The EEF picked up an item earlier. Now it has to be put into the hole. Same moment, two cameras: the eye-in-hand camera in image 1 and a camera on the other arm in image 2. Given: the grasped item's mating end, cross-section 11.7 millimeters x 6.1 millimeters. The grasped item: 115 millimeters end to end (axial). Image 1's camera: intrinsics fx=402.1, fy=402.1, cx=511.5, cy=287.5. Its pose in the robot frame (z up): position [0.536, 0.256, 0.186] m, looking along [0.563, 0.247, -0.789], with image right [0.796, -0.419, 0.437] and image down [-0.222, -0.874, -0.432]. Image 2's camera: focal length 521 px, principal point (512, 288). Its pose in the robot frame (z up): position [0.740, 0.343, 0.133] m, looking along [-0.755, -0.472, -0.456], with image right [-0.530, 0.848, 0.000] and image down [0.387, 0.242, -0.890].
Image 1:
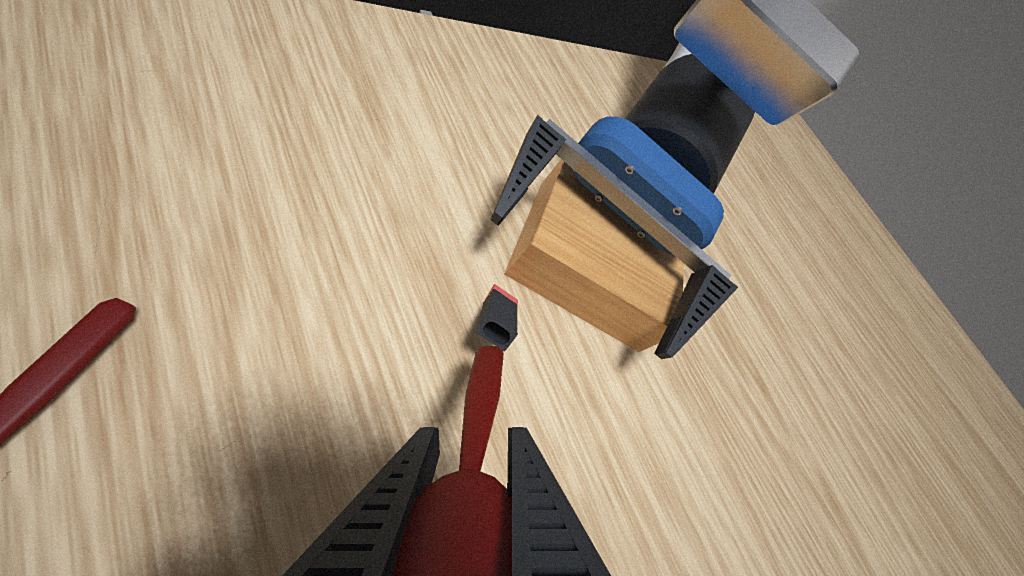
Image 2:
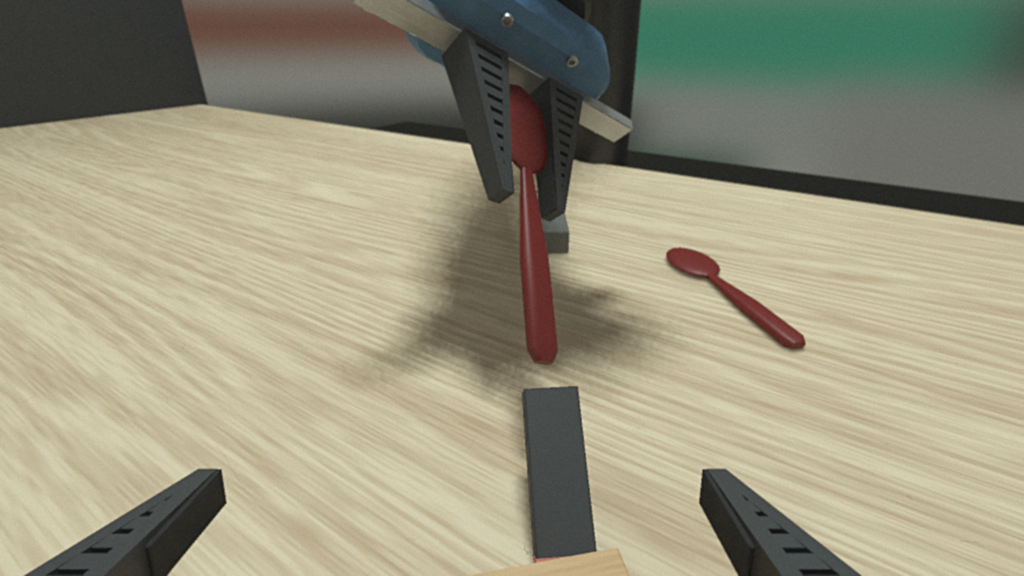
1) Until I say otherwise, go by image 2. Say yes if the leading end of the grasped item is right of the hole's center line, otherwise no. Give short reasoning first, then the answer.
Leading end at (543, 362), hole at (549, 390)
Gap along the axis ≈ 9.8 mm
Pushed straight in, it lands at (546, 393)
Its miss has a component of 2.9 px left
Scale that way ≈ 3.26 px/mm
Offset = 2.9 / 3.26 = 0.9 mm
So: no

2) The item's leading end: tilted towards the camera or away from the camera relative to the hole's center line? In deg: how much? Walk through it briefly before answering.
Leading end at (543, 362)
50 mm back along its center line: (531, 225)
If it were straight, that would be at (531, 224)
The difference has a component of 1.2 px away from the camera
At about 1.37 px/mm, that's 1.2 / 1.37 = 0.9 mm
Its rear end leans asin(0.9 / 50) = 1° that way, so its leading end points towards the camera
So: towards, 1 deg

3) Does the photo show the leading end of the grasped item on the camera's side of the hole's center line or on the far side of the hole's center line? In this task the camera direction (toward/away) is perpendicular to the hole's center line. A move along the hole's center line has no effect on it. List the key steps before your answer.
Image 2: leading end at (543, 362), hole at (549, 390)
Image 1: leading end at (490, 349), hole at (496, 333)
Let g be the gap along the axis, d the offset away from image 2's camera, and s the offset to the right in image 2
s ≈ -0.9 mm
In image 2 it looks 8.8 mm out along the axis: 0.98 g - 0.19 d = 8.8
In image 1 it looks 7.2 mm out along the axis: 0.36 g + 0.75 d - 0.55 s = 7.2
Solving: g = 9.8 mm, d = 4.2 mm
So: far side

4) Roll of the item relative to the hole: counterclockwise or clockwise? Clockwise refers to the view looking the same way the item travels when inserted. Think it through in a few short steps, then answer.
Across its leading end, its midline runs from (535, 361) to (551, 364)
Matched to the hole, that would run from (532, 363) to (554, 362)
So it's rolled about 36° counterclockwise
So: counterclockwise

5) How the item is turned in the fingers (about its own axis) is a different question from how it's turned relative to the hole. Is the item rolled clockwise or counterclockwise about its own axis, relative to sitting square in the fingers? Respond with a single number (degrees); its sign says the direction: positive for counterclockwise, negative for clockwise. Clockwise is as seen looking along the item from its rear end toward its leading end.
0
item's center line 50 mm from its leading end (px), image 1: (478, 418)
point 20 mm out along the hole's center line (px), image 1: (494, 351)
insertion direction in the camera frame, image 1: [0.01, -0.25, 0.97]
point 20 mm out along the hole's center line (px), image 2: (543, 327)
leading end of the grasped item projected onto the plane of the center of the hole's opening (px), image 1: (491, 340)

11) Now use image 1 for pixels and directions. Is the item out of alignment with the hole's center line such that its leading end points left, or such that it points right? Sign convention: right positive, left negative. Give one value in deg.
1
